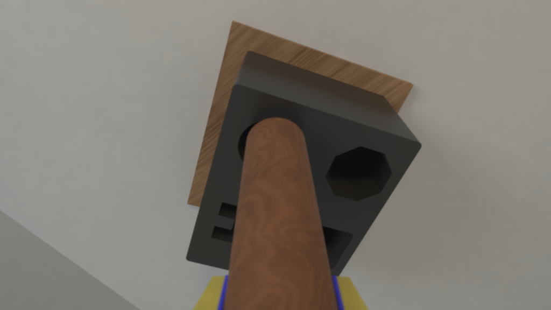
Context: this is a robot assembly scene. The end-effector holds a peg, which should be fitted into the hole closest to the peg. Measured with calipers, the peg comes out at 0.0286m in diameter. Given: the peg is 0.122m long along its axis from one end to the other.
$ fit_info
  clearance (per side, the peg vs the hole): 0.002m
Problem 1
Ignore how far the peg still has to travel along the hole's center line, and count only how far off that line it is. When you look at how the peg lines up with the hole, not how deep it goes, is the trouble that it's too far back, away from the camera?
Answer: No
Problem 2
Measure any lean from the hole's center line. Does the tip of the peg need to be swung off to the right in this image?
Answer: Yes.
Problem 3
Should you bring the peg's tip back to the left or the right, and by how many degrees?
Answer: The right, 2°
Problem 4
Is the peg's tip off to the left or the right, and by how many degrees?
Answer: The left, 2°
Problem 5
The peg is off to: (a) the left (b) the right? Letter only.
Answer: b
